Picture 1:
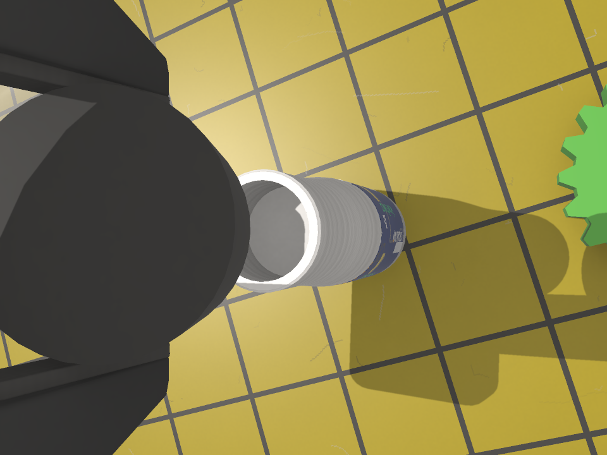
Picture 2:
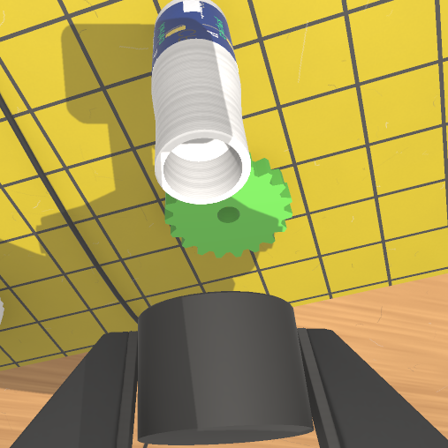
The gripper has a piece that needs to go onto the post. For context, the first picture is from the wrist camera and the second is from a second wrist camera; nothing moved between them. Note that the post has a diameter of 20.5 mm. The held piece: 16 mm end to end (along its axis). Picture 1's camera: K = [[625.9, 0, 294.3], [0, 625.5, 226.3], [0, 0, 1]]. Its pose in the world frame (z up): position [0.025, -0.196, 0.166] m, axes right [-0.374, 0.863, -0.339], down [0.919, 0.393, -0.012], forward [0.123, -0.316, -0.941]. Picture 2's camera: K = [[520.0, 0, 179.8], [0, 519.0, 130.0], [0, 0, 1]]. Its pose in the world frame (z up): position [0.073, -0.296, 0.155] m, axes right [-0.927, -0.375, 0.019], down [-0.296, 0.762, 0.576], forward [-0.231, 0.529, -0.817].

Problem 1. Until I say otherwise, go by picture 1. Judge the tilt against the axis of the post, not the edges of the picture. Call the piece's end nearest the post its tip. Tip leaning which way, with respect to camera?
Away from the camera.

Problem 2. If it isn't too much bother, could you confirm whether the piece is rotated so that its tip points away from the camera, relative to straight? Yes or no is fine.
Yes

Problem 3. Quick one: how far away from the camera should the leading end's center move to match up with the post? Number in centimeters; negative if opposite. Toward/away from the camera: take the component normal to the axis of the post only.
0.05

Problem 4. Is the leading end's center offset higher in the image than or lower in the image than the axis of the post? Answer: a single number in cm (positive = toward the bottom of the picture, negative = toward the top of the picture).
0.00
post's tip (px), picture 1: (261, 230)
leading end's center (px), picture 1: (142, 228)
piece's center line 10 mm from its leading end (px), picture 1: (116, 225)
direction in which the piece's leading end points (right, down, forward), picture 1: [0.01, 0.03, 1.00]
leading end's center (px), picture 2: (215, 316)
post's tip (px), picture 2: (202, 170)
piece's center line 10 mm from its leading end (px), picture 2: (221, 386)
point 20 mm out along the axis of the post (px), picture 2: (209, 240)
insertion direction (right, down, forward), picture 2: [-0.02, -0.58, 0.82]
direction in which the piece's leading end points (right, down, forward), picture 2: [-0.05, -0.81, 0.58]
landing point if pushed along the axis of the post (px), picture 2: (203, 171)
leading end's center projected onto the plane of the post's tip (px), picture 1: (263, 230)

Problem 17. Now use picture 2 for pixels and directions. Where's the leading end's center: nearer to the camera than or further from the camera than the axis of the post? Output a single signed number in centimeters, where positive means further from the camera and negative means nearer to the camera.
0.05
